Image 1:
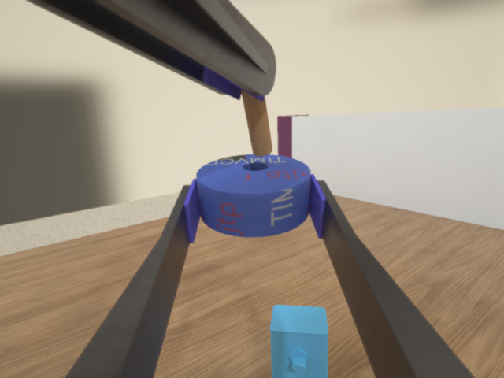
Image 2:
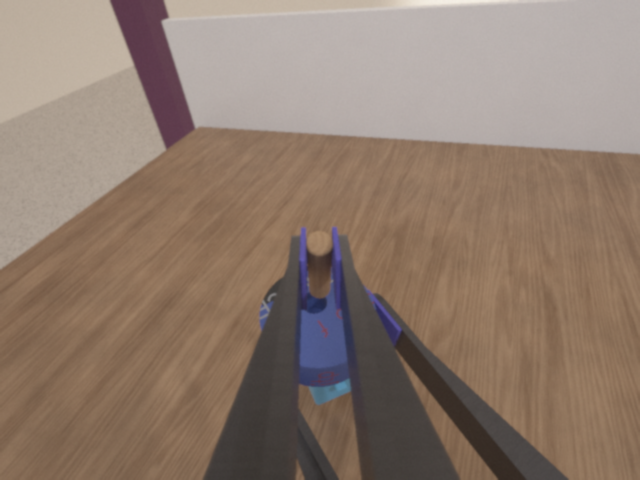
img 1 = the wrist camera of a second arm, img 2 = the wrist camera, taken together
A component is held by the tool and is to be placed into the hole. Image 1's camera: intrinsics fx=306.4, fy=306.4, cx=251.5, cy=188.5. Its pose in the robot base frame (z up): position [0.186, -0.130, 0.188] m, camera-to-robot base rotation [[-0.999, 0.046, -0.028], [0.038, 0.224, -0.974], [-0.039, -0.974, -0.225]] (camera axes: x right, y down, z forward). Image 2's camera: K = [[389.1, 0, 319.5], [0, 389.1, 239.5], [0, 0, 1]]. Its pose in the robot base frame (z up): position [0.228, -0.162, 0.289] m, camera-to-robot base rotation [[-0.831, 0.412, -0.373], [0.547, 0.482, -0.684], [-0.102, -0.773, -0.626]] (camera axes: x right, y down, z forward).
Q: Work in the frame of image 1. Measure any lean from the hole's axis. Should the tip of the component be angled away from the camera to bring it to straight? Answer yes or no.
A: no
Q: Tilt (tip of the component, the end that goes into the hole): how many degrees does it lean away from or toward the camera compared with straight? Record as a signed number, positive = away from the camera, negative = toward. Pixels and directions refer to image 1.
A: 14°
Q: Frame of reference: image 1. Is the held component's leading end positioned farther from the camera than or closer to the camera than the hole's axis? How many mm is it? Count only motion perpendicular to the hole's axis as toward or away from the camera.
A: 1.0 mm farther
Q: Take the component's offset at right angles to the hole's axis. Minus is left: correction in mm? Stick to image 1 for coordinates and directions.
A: -3.3 mm
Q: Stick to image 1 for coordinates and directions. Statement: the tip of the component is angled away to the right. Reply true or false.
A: true
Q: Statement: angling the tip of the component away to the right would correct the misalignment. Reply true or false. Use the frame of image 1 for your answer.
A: false
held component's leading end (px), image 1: (262, 151)
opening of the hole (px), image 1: (255, 166)
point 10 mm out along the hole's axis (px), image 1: (254, 144)
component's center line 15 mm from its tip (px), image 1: (257, 119)
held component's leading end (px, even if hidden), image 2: (319, 288)
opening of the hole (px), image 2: (314, 302)
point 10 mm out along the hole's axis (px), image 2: (313, 288)
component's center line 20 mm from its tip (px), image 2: (319, 269)
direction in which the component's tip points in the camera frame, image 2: [0.00, 0.45, 0.89]
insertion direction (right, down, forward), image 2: [0.00, 0.68, 0.74]
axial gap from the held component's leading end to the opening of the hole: 6.4 mm
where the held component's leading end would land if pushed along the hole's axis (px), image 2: (319, 297)
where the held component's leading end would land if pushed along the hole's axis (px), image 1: (263, 165)
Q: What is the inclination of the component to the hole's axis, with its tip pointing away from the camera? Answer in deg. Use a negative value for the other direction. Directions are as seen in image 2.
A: 16
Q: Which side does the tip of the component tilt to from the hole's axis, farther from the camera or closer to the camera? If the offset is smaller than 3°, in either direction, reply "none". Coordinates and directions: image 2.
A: farther
